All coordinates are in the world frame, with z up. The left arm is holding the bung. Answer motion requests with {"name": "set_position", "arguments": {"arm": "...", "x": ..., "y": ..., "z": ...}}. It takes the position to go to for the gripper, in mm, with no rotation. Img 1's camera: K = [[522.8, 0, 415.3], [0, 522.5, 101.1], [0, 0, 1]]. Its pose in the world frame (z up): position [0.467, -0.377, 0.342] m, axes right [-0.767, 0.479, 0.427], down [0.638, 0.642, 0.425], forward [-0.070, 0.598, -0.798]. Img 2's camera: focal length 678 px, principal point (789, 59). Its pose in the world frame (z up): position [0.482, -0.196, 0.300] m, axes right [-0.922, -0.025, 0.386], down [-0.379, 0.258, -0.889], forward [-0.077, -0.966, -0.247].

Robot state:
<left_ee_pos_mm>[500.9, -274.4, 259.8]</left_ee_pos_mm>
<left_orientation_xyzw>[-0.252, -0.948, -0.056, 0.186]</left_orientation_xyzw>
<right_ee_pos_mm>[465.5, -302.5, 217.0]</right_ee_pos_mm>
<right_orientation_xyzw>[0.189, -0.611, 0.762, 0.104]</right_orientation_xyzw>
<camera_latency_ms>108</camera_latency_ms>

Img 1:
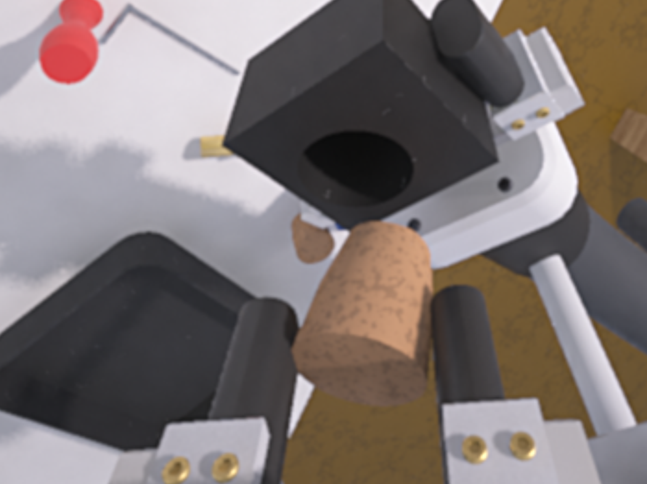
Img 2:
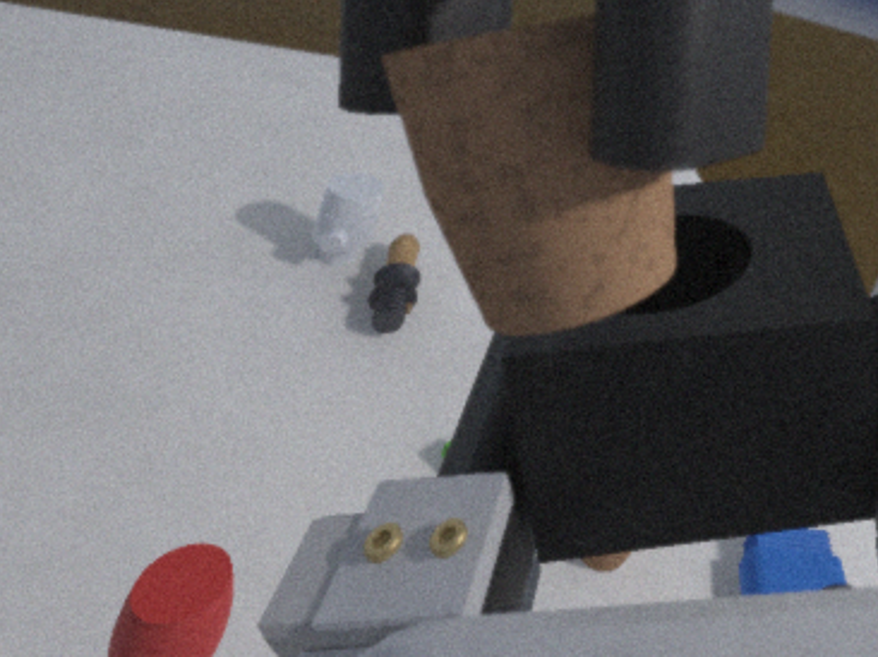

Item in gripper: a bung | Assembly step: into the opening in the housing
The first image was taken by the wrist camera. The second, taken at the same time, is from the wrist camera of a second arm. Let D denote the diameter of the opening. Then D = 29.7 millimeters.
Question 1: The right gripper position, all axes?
[465.5, -302.5, 217.0]

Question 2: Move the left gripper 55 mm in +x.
{"name": "set_position", "arguments": {"arm": "left", "x": 555.9, "y": -274.4, "z": 259.8}}
